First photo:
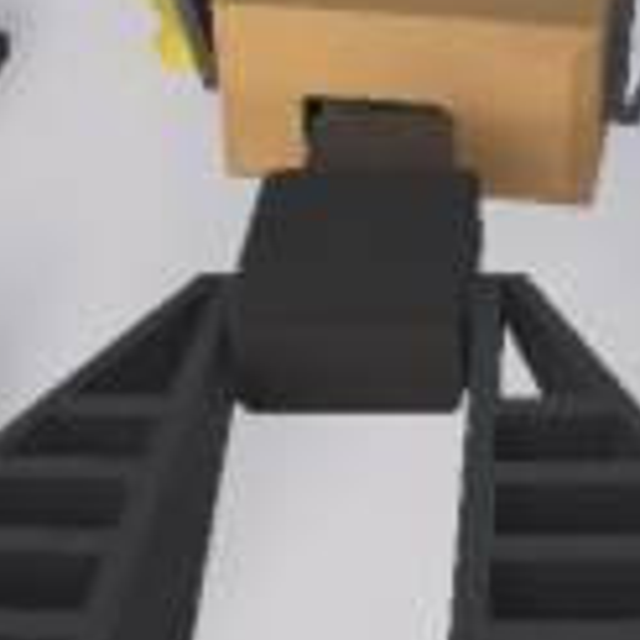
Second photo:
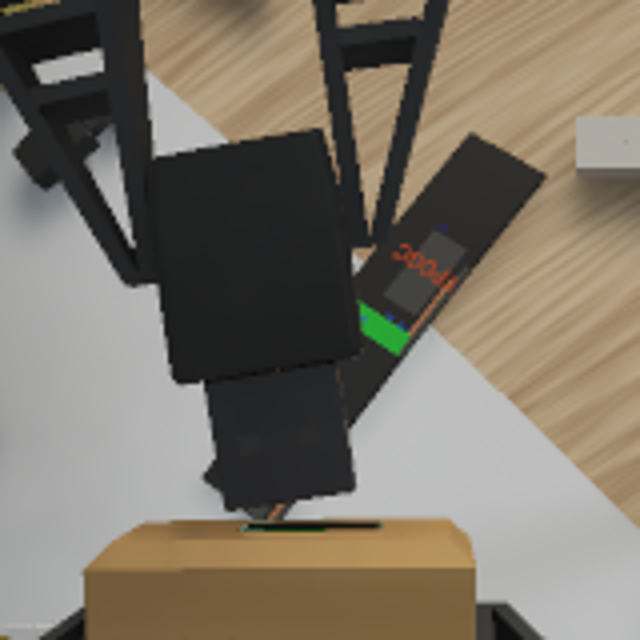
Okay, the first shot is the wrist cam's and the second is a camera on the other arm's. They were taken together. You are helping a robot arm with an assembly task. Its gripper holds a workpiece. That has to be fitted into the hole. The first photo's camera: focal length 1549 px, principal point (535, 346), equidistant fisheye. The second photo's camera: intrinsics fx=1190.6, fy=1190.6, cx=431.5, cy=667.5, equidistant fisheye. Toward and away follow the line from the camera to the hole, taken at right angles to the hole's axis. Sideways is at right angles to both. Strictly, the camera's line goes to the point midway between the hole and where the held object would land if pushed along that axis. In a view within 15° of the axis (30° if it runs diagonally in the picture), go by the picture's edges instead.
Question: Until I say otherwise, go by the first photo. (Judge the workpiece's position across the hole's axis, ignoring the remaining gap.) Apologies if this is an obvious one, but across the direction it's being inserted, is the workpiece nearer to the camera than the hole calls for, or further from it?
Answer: nearer

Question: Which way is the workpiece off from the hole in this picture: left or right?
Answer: right

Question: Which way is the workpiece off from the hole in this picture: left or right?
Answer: right

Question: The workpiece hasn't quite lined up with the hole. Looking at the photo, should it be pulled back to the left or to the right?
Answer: It should be pulled back to the left.

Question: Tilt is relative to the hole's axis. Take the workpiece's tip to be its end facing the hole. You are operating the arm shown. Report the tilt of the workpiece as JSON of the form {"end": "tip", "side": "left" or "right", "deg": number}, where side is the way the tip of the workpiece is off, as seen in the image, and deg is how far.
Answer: {"end": "tip", "side": "left", "deg": 7}
